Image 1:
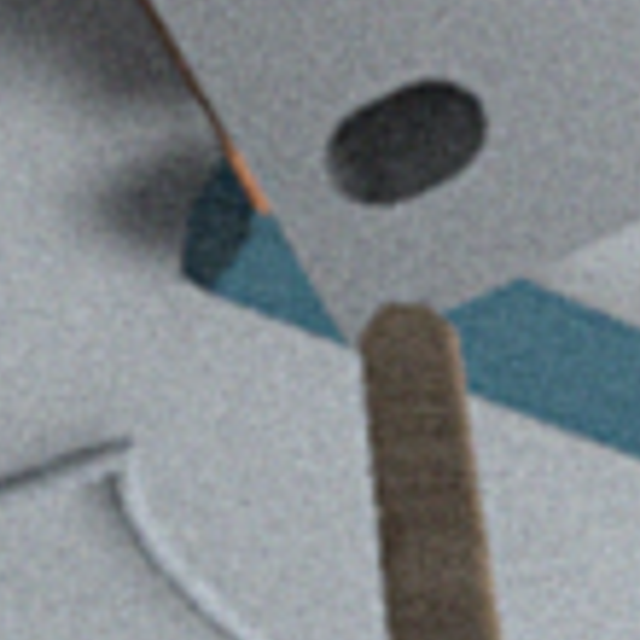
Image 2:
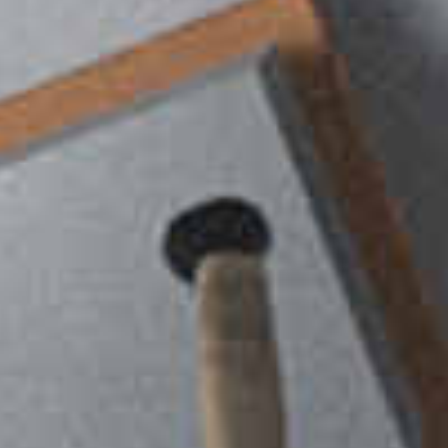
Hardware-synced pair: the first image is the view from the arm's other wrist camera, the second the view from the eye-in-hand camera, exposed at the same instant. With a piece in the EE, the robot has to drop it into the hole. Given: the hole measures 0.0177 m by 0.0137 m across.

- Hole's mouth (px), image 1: (405, 144)
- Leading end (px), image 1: (405, 315)
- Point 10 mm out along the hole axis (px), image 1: (425, 205)
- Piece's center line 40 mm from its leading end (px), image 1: (439, 600)
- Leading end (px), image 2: (231, 265)
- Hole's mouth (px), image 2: (216, 242)
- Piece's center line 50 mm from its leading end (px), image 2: (243, 409)
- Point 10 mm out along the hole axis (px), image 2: (209, 258)
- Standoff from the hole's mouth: 23.2 mm
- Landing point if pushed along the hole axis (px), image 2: (247, 228)
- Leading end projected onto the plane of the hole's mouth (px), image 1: (359, 169)

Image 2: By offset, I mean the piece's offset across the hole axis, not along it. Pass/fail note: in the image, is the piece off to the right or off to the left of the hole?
Off to the right

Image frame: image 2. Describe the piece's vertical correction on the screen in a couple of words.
Move it down

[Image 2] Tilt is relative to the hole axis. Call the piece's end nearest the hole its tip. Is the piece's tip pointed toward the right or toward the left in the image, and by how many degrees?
Toward the left, 8°

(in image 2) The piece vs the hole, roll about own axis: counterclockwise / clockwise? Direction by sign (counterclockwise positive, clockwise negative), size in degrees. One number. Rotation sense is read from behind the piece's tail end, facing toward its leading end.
-26

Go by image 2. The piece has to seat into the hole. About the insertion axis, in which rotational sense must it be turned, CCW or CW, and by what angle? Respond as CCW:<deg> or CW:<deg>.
CCW:26

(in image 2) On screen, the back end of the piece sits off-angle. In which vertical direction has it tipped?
Down

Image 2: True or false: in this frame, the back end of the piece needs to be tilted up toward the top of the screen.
True

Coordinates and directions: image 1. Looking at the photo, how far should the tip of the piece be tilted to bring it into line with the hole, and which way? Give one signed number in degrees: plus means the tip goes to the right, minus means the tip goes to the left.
-6°

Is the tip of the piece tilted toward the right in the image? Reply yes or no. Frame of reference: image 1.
yes
